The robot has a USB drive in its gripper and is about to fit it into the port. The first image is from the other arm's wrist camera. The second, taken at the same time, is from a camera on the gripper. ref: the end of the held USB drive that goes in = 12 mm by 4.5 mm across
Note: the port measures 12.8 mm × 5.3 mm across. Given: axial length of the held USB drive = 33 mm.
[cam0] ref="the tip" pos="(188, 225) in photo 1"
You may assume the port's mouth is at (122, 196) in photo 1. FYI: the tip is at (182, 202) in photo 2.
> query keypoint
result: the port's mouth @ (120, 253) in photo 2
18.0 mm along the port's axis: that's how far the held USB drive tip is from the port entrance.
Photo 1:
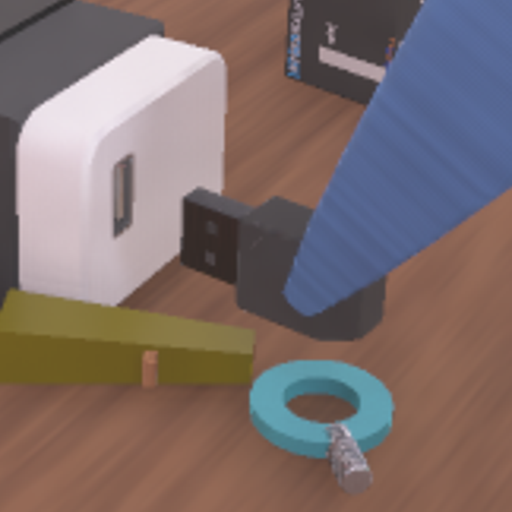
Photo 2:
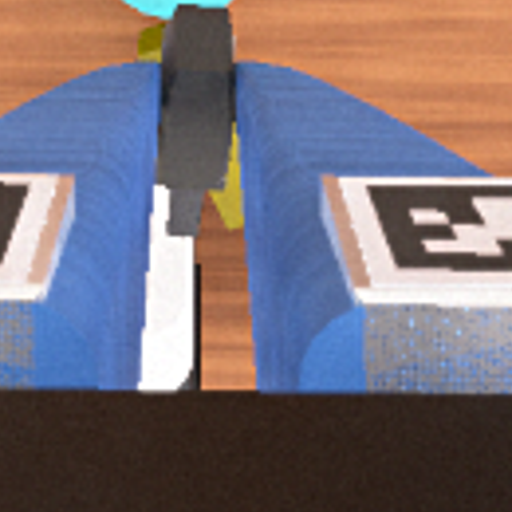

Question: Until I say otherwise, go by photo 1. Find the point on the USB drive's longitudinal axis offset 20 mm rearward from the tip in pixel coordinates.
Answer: (299, 268)
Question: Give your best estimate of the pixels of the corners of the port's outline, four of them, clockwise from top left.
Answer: (114, 167), (131, 155), (130, 223), (113, 236)
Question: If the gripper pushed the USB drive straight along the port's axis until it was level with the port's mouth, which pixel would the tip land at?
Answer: (90, 194)
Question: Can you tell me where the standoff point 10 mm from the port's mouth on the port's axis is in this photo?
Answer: (175, 212)
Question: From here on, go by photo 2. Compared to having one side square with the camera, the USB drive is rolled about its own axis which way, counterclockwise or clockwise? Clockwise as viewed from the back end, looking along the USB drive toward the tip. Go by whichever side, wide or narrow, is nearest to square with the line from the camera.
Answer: counterclockwise
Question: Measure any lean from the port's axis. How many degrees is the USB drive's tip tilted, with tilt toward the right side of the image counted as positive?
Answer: -5°
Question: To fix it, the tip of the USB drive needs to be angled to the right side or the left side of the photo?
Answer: It needs to be angled to the right side.
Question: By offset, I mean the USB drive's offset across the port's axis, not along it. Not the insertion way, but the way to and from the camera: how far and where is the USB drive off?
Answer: 5.4 mm too close to the camera
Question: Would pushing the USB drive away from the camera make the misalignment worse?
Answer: No
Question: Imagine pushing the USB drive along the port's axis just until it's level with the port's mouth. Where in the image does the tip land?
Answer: (183, 281)
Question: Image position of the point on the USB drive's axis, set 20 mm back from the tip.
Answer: (194, 104)
